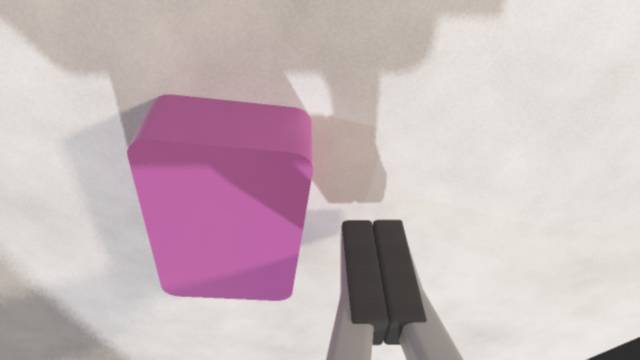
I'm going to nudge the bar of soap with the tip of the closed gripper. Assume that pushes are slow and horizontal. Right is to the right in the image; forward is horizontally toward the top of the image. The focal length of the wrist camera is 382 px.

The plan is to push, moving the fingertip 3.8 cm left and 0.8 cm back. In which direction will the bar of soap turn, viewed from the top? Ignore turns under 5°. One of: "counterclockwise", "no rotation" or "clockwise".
clockwise
